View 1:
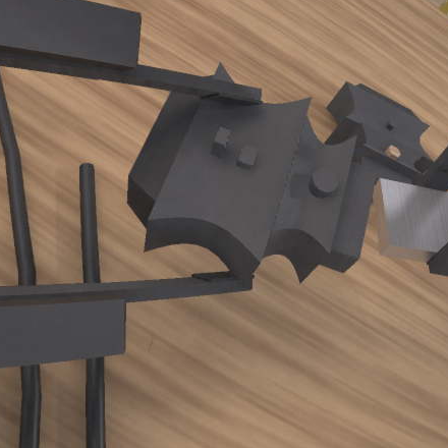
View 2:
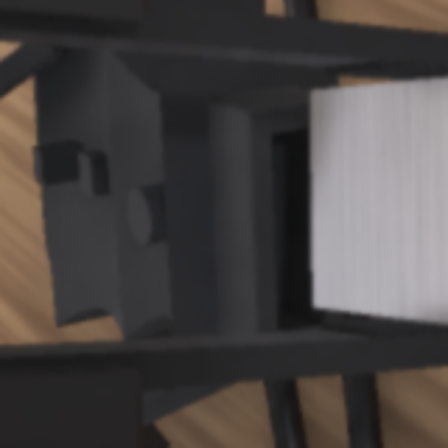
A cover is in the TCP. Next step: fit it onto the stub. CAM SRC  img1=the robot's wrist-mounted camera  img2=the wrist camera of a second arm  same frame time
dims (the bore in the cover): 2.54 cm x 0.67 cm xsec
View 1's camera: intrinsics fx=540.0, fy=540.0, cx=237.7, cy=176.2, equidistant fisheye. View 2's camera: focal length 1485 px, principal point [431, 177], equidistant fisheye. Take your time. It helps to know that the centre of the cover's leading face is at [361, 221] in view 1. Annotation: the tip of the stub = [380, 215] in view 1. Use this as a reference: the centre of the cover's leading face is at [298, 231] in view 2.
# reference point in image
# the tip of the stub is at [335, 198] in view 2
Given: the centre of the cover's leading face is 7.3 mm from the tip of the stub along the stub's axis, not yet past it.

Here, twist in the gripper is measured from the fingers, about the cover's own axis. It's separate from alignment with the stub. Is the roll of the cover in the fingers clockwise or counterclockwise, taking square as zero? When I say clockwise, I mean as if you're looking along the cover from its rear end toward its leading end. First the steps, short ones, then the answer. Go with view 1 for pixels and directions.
Across its leading end, its midline runs from [351, 267] to [369, 180]
Square in the fingers, that would run from [342, 270] to [378, 173]
So it's rolled about 30° counterclockwise
Answer: Counterclockwise

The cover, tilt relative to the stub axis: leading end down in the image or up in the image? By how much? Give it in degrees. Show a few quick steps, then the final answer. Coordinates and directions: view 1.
Leading end at [361, 221]
50 mm back along its center line: [205, 162]
If it were straight, that would be at [197, 191]
The difference has a component of 31.3 px up in the image
At about 3.48 px/mm, that's 31.3 / 3.48 = 9.0 mm
Its rear end leans asin(9.0 / 50) = 10° that way, so its leading end points down in the image
Answer: Down, 10°

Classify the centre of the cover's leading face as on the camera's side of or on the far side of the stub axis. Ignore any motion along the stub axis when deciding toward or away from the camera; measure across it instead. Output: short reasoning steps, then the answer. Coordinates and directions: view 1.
View 1: leading end at [361, 221], stub at [380, 215]
View 2: leading end at [298, 231], stub at [335, 198]
Let g be the gap along the axis, d the offset away from view 1's camera, and s the offset downward in view 1
s ≈ 2.8 mm
In view 1 it looks 5.3 mm out along the axis: 0.91 g + 0.42 d = 5.3
In view 2 it looks 4.4 mm out along the axis: 0.54 g - 0.65 d - 0.54 s = 4.4
Solving: g = 7.2 mm, d = -3.1 mm
Answer: Camera's side

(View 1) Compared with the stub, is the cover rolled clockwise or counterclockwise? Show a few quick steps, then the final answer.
Across its leading end, its midline runs from [351, 267] to [369, 180]
Matched to the stub, that would run from [354, 264] to [366, 184]
So it's rolled about 9° clockwise
Answer: Clockwise

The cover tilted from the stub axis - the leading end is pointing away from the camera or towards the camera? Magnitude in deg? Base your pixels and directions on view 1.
Towards, 8°

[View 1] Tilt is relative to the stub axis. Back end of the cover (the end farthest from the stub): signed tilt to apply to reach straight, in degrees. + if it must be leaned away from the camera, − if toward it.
-8°
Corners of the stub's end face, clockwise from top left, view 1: [380, 178], [389, 244], [379, 255], [371, 189]
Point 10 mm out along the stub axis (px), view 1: [351, 210]
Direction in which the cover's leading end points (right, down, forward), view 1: [0.93, 0.36, 0.02]
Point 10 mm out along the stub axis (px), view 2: [291, 197]
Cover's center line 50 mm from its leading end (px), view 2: [128, 146]
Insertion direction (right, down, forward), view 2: [0.59, 0.00, -0.81]
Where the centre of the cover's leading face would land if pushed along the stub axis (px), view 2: [330, 233]
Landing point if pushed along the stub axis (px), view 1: [382, 225]
